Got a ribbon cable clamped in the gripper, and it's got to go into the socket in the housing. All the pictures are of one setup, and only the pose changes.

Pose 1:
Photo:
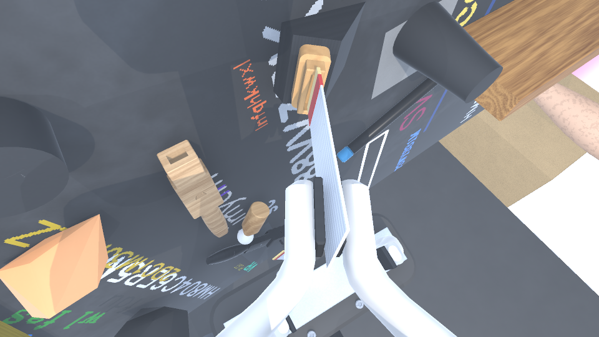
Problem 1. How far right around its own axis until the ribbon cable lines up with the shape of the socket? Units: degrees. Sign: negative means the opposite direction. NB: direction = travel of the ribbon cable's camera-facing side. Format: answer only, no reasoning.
-2
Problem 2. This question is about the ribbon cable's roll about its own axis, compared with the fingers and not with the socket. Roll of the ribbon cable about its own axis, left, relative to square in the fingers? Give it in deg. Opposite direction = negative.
-10
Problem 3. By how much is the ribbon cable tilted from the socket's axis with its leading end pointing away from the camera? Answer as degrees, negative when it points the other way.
10
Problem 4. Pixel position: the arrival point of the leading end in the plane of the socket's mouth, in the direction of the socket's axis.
(313, 84)
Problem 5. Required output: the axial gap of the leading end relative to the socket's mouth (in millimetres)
1.8 mm

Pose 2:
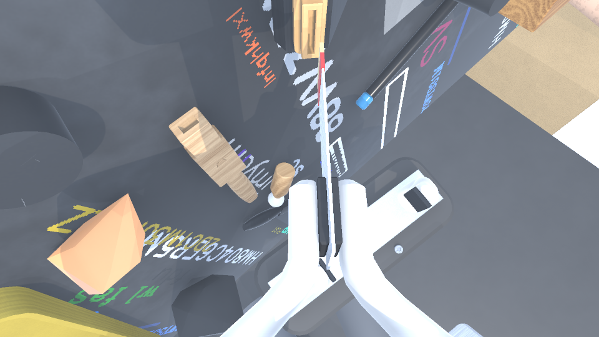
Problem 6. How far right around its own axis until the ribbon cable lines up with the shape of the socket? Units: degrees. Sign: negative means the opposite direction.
0
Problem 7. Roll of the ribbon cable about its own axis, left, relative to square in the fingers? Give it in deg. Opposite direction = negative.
0
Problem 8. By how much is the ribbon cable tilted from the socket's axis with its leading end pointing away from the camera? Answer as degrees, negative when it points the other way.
3
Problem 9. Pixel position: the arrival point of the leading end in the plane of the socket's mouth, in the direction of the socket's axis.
(315, 37)
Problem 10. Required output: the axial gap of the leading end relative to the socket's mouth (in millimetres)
11.4 mm

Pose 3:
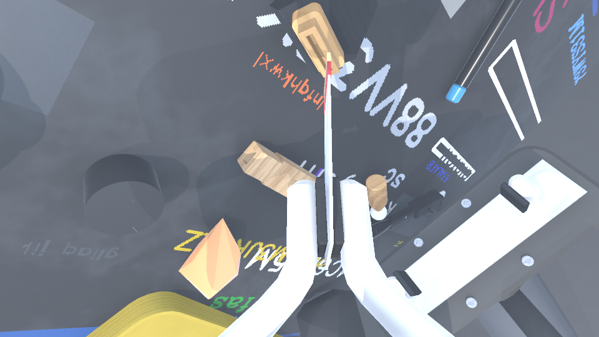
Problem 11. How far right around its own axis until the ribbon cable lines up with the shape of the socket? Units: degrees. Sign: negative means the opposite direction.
-28
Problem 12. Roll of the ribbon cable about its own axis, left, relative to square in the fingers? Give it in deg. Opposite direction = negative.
0
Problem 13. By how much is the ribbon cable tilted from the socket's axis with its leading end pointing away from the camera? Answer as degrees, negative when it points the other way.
3
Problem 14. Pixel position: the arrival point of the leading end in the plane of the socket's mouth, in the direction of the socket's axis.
(326, 50)
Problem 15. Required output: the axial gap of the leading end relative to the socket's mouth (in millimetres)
11.2 mm

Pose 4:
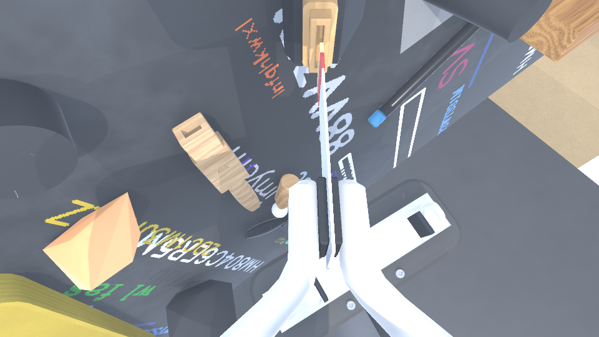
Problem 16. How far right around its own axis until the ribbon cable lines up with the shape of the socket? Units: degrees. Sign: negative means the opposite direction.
0
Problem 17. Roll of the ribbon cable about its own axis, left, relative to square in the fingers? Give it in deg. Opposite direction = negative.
0
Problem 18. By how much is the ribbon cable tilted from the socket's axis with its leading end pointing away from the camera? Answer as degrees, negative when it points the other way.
0
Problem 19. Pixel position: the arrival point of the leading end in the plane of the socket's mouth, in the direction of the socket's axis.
(319, 49)
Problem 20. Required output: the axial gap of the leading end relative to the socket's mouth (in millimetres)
6.3 mm

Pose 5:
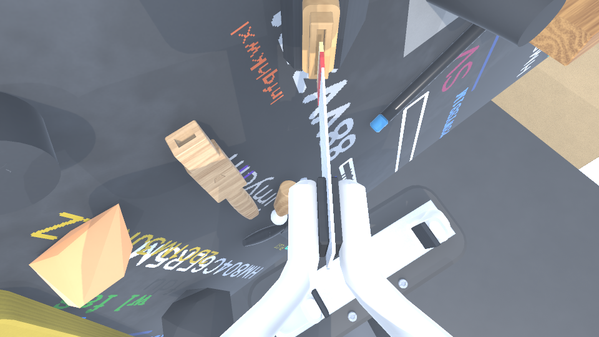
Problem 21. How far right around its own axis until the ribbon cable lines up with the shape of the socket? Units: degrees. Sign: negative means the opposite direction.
0
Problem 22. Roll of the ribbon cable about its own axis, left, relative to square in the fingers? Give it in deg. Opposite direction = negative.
0
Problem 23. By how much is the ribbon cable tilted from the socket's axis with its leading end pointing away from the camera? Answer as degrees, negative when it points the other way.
0
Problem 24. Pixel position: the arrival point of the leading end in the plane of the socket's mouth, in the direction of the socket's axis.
(319, 62)
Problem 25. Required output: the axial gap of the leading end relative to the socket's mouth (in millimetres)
0.2 mm

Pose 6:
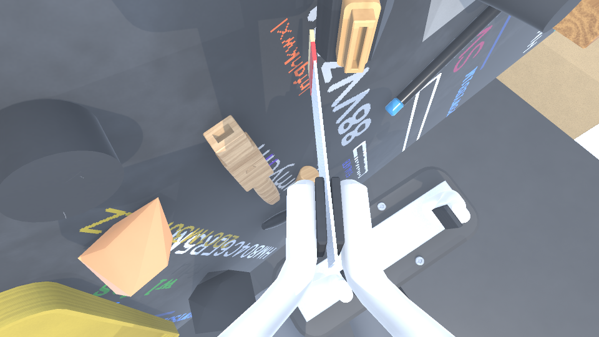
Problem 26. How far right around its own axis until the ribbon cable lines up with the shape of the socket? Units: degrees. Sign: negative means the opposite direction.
0
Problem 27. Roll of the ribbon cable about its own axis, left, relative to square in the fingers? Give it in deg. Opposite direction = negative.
0
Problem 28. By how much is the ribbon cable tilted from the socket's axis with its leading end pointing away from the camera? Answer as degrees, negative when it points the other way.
-4
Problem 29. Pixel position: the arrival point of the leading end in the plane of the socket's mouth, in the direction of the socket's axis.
(309, 42)
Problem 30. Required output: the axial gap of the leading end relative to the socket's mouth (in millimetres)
3.1 mm

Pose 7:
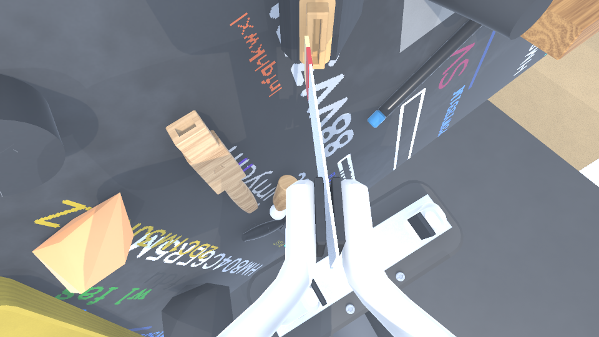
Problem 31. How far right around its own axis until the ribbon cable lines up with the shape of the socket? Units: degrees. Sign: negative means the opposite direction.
1
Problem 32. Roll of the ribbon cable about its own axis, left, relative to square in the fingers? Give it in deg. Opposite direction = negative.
1
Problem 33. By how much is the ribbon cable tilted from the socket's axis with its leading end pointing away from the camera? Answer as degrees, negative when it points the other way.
-5
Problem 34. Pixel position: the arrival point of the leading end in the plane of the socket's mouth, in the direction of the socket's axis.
(305, 43)
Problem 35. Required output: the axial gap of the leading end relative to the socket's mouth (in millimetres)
5.7 mm

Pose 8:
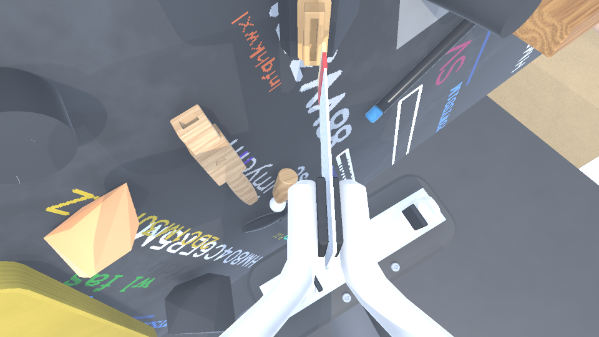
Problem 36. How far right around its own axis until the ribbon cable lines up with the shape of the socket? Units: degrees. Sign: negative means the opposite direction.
-2
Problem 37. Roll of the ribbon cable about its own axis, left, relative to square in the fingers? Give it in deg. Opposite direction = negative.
-2
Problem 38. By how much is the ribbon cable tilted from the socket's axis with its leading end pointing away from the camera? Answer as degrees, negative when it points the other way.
0
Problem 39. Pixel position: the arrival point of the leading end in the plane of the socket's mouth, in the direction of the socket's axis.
(320, 40)
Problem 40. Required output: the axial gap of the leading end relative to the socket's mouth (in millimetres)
10.2 mm
